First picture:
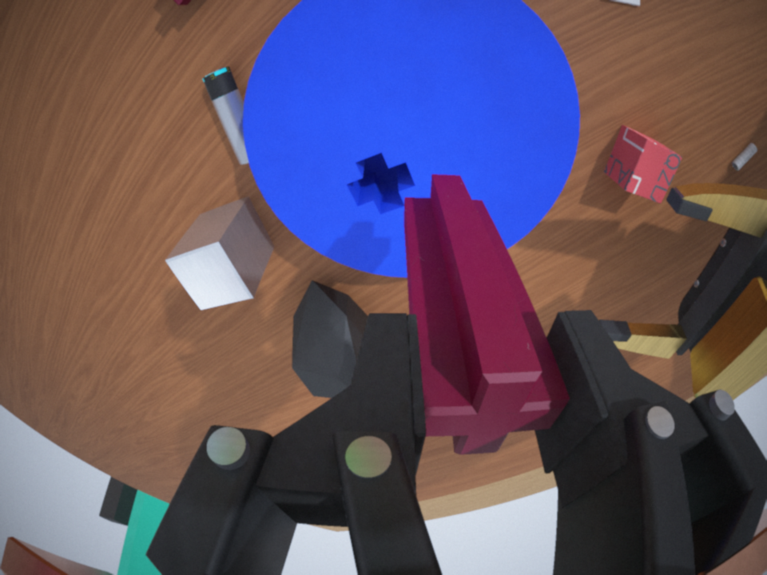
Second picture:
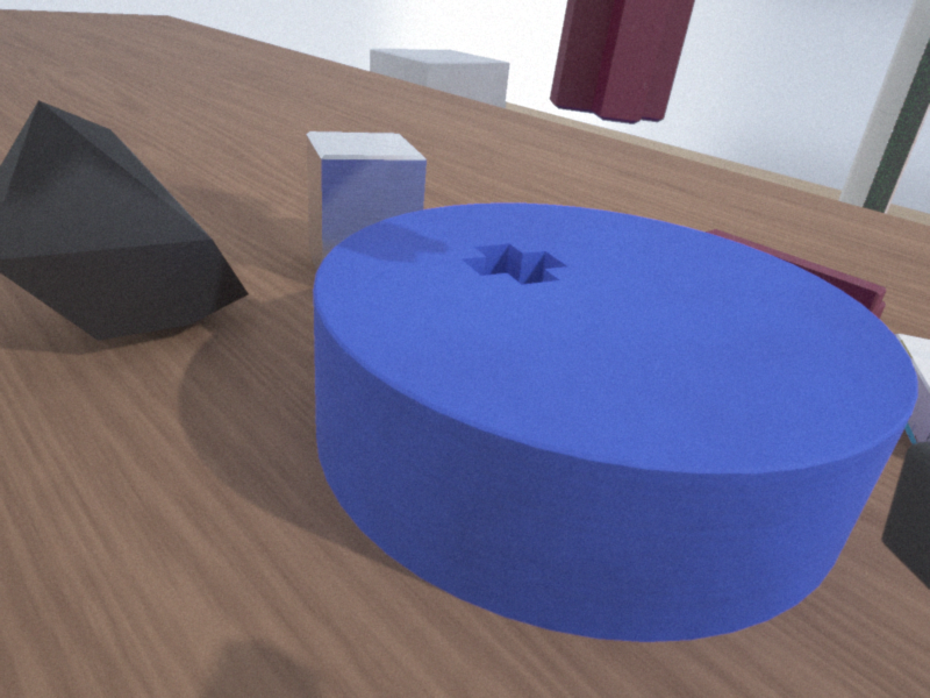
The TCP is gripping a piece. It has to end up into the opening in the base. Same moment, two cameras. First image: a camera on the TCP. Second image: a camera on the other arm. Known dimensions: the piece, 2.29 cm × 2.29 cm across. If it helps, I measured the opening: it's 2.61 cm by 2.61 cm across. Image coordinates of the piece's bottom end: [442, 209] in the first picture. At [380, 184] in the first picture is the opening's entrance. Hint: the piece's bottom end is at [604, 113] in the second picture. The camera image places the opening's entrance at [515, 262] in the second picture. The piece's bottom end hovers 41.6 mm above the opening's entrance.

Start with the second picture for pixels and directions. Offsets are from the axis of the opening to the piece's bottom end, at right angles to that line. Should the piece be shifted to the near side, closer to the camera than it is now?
No
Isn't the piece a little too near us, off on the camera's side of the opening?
Yes
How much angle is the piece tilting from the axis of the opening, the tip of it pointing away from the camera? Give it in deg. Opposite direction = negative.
-1.6
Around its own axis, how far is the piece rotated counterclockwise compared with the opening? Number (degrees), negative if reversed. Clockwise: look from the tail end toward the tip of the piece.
-22.0
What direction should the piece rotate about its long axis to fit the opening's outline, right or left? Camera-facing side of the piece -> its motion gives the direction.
right
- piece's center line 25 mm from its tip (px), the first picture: [455, 255]
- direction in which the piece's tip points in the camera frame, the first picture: [0.02, -0.62, 0.78]
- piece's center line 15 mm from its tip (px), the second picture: [621, 34]
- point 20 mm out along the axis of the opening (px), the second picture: [525, 187]
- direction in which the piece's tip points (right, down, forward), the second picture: [-0.13, 0.87, 0.48]
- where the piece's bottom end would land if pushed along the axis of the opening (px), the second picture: [570, 294]
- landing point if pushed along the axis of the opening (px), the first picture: [427, 160]
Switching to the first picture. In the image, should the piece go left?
Yes
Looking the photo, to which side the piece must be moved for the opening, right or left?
Left
